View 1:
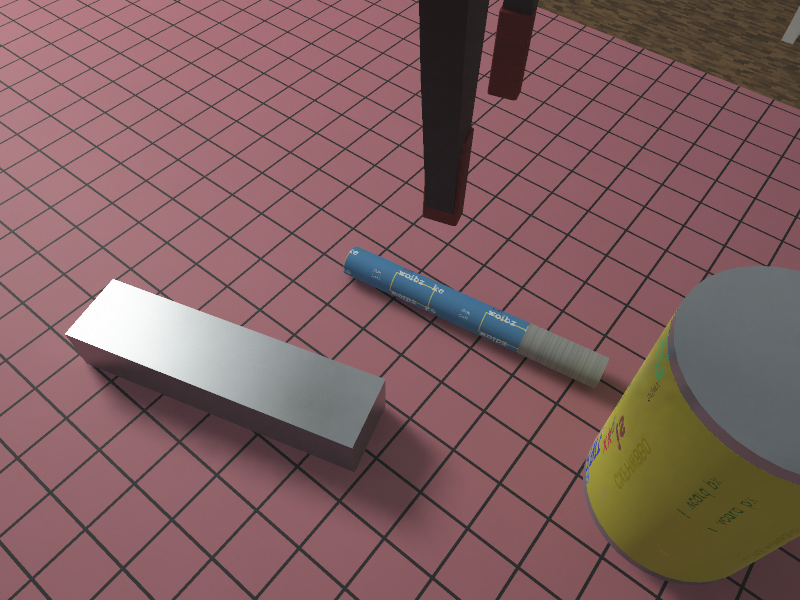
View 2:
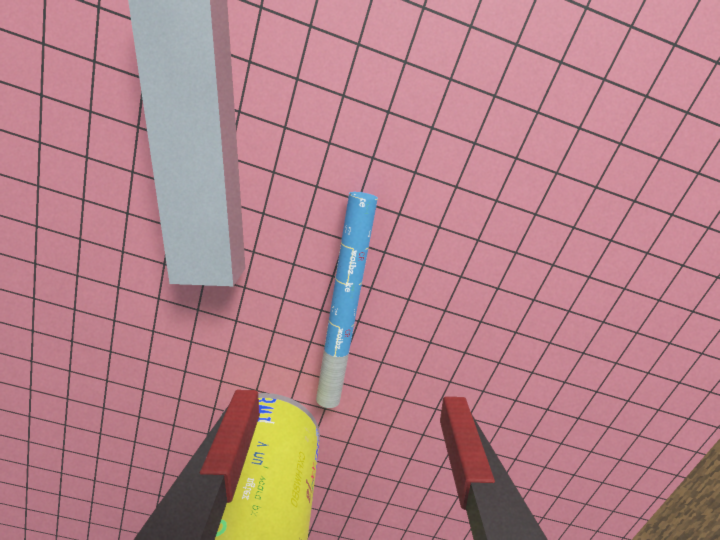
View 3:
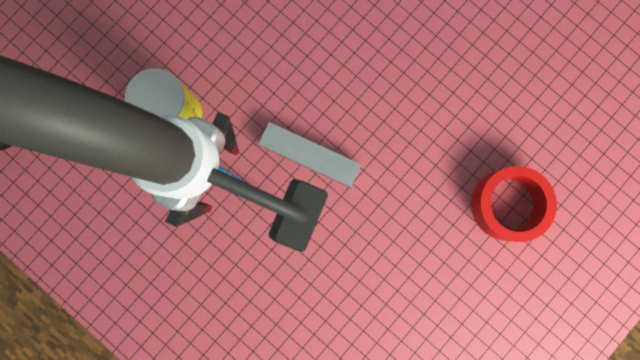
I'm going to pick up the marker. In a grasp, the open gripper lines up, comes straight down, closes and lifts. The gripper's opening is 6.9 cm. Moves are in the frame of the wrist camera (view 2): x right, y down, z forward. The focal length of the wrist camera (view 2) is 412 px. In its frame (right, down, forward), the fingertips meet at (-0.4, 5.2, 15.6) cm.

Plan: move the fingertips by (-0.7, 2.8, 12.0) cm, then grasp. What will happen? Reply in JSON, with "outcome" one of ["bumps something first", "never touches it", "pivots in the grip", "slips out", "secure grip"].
{"outcome": "secure grip"}
